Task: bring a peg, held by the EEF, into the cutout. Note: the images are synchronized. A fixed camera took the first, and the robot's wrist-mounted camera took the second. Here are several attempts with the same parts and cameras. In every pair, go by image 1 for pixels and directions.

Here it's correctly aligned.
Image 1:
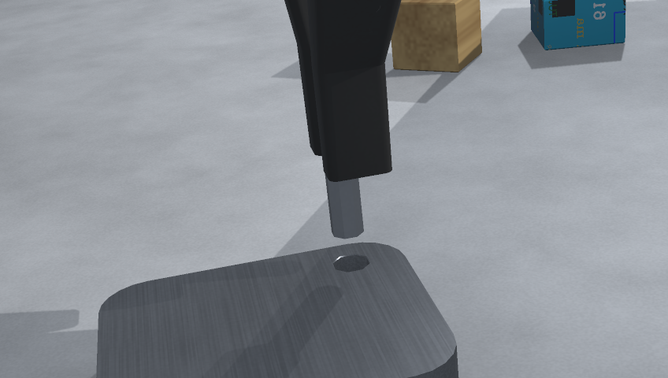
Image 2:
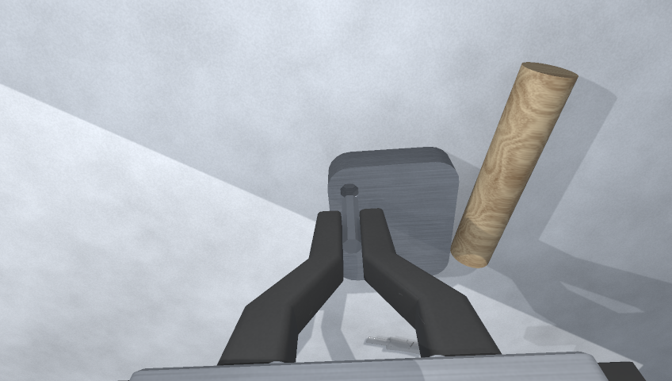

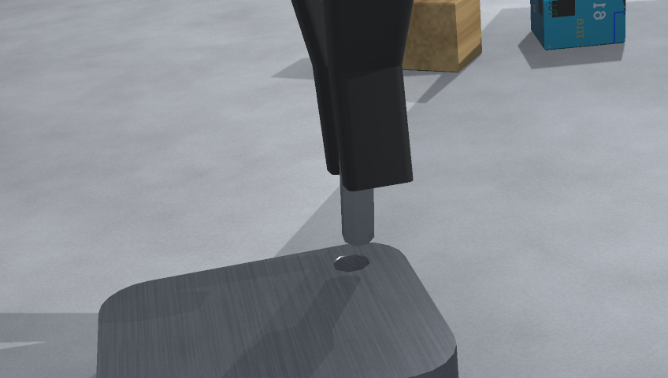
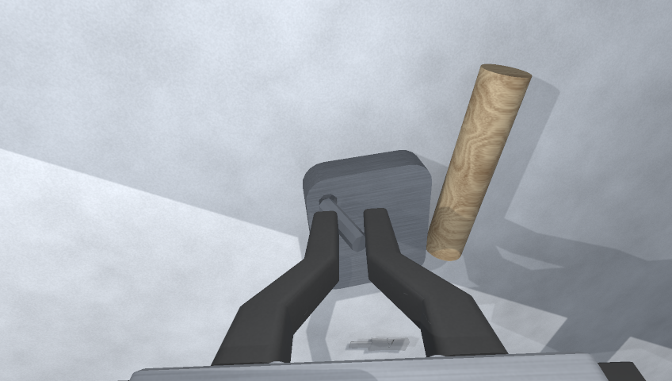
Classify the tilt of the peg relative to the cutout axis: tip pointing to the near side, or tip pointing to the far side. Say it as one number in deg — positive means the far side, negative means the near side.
17

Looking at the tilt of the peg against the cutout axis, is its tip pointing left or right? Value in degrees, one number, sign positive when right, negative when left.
-3

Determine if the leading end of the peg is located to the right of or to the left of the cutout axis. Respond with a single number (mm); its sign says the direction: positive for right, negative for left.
2.3
